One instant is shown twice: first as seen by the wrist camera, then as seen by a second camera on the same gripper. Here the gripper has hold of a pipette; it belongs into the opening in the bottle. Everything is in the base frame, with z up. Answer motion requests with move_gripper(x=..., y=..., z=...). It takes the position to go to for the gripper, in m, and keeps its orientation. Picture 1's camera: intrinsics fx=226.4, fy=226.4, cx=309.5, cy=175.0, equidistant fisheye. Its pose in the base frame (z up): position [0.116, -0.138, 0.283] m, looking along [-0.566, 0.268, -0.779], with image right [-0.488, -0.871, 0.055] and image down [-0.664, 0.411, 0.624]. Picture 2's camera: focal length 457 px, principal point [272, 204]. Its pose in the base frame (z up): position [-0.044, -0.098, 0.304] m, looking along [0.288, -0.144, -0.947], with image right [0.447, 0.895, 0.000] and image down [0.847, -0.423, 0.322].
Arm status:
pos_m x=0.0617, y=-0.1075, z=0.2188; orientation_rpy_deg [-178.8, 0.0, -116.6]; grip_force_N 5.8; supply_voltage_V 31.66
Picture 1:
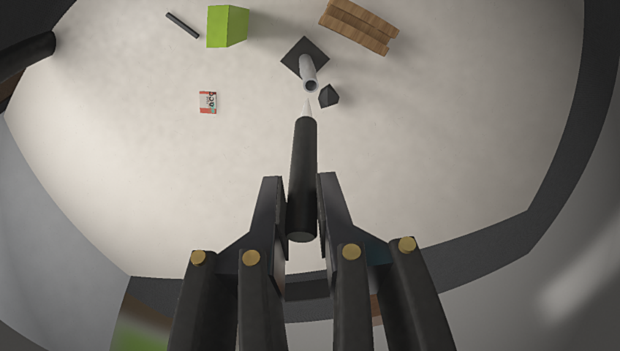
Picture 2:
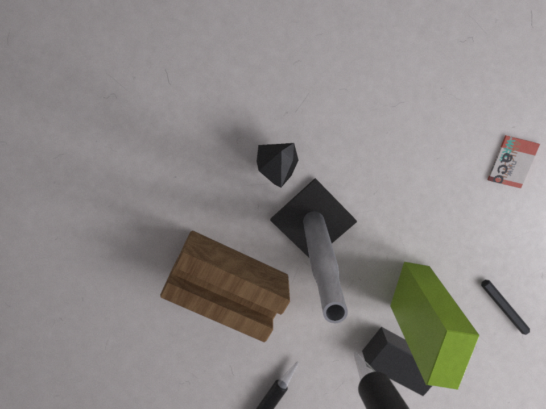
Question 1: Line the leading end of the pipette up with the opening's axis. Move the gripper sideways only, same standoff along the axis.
move_gripper(x=0.0599, y=-0.1110, z=0.2188)
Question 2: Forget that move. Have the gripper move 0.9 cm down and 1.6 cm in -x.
move_gripper(x=0.0457, y=-0.1075, z=0.2098)
